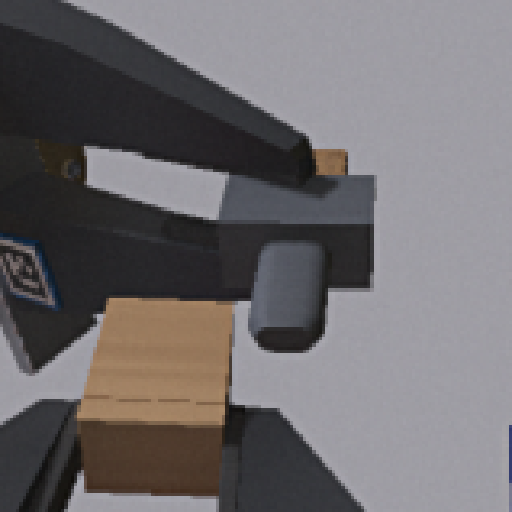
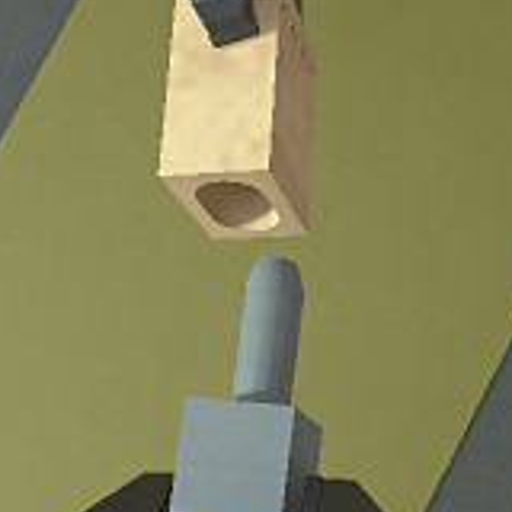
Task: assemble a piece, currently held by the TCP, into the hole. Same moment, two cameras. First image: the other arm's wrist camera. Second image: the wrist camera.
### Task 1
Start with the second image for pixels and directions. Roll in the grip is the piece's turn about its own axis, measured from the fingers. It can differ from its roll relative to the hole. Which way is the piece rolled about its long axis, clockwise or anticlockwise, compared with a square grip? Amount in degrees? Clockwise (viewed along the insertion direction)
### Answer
anticlockwise, 6°
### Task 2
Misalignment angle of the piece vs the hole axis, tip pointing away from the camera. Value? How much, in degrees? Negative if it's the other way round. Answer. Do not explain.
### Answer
-6
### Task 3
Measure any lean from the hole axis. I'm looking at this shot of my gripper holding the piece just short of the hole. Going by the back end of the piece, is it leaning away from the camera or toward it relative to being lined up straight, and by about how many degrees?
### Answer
Away from the camera, 6°
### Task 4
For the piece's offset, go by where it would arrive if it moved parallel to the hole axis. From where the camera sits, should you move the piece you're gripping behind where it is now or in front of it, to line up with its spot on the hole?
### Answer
In front
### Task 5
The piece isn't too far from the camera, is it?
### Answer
Yes, it is.
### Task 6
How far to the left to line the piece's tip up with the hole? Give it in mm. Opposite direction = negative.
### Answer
5.5
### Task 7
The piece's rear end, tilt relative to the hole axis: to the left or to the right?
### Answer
left
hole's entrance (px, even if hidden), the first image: [172, 336]
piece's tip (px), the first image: [284, 340]
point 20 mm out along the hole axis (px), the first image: [185, 260]
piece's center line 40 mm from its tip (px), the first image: [305, 186]
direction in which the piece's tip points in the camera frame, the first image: [-0.10, 0.66, -0.74]
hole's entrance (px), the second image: [238, 207]
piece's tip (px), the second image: [279, 266]
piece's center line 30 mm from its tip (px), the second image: [250, 495]
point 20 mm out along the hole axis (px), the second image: [225, 376]
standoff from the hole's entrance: 0.9 mm
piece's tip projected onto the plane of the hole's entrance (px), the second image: [279, 259]
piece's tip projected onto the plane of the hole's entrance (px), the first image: [284, 343]
